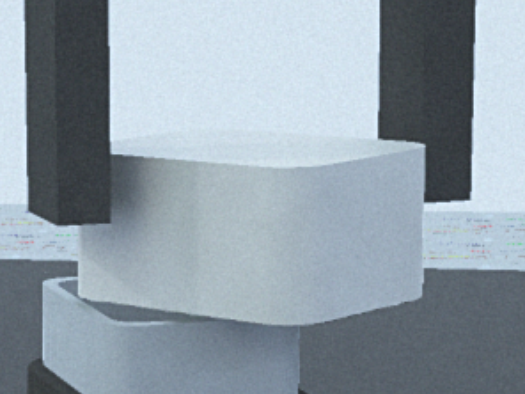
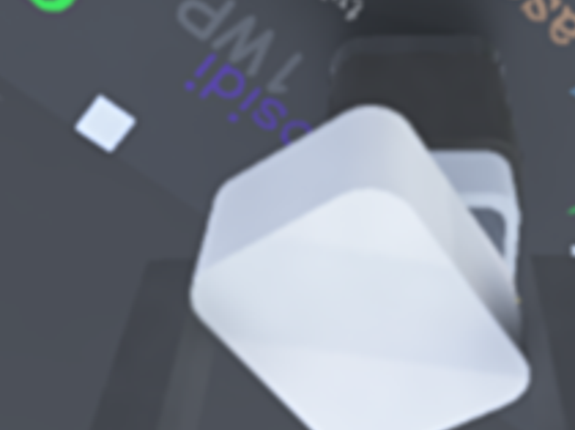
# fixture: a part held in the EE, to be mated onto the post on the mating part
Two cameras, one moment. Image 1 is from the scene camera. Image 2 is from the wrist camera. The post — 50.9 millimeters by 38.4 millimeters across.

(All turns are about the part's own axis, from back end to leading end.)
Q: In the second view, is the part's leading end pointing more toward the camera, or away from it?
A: Away
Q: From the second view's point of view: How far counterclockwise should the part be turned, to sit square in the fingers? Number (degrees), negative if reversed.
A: -32
